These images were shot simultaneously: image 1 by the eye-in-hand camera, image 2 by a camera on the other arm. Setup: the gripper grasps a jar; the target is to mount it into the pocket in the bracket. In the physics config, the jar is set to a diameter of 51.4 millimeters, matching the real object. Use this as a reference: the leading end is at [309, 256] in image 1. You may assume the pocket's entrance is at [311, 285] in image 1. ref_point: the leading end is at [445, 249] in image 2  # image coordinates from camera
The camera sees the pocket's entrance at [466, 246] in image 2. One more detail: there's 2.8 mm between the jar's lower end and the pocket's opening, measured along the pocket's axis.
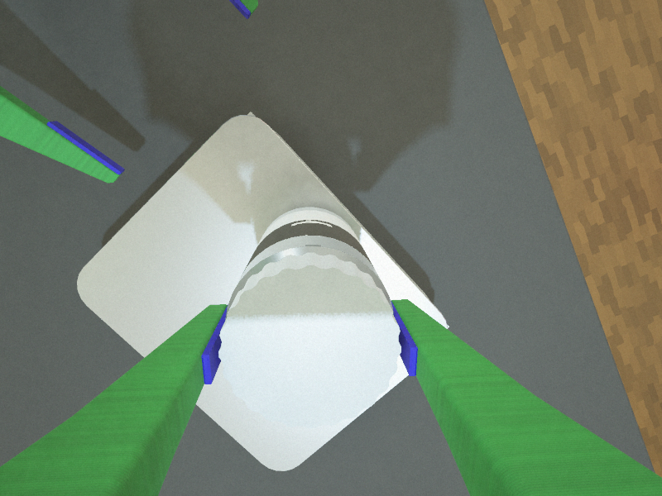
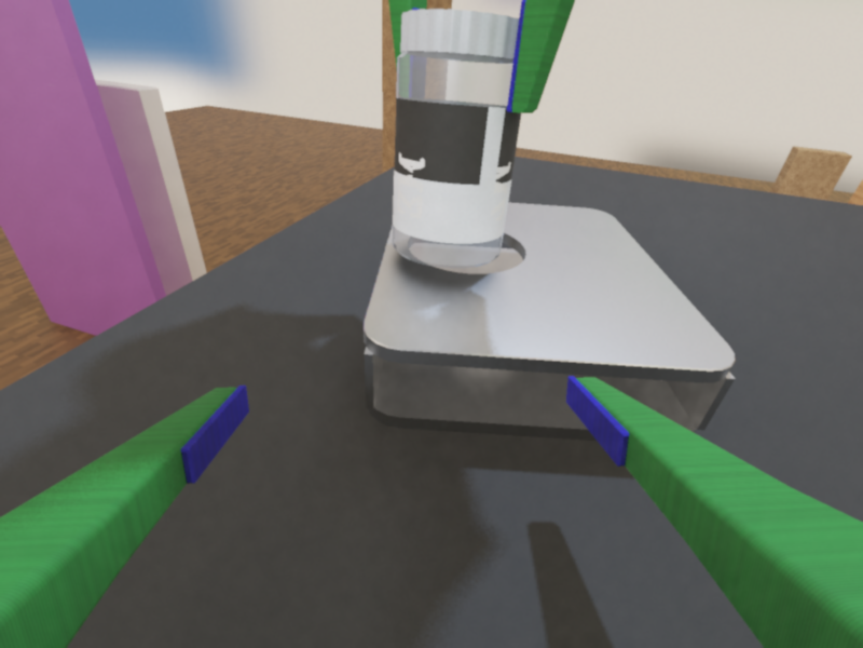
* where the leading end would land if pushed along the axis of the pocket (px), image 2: [445, 255]
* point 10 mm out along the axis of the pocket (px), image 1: [310, 291]
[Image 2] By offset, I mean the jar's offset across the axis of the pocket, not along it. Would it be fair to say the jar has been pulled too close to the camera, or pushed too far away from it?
pulled
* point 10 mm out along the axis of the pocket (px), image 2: [468, 227]
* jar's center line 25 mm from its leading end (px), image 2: [450, 196]
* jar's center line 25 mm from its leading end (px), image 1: [310, 272]
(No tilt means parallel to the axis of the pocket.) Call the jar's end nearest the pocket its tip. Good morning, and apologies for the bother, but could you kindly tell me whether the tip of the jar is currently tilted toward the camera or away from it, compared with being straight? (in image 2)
Toward
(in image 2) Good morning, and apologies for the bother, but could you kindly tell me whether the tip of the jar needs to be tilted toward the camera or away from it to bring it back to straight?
Away
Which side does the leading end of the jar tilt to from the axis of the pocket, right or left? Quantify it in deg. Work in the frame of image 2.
0 deg
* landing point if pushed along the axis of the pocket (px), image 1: [310, 255]
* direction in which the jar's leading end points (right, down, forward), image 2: [-0.07, 0.88, 0.47]
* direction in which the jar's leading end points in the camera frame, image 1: [-0.06, -0.26, 0.96]
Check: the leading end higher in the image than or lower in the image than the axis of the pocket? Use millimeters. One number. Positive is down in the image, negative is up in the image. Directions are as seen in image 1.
-16
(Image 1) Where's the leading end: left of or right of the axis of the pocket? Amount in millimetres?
1 mm left
